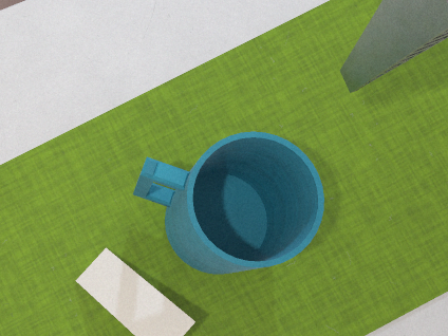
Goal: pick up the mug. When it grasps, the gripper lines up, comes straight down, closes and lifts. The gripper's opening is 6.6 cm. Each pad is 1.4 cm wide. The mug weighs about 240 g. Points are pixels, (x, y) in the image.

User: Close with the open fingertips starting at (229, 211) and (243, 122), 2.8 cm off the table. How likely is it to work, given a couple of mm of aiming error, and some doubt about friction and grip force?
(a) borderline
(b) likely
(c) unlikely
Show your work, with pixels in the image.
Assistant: Way in: clear.
The fingers overlap it by 7.1 cm from their tips.
Width at the pads: 0.4 cm
Once gripped, the pads press on it about 5° from head-on.
Weight: about 240 g
Center of mass: (222, 210), 3.8 cm horizontally from the middle of where it's gripped
The pads can hold that.
Answer: b
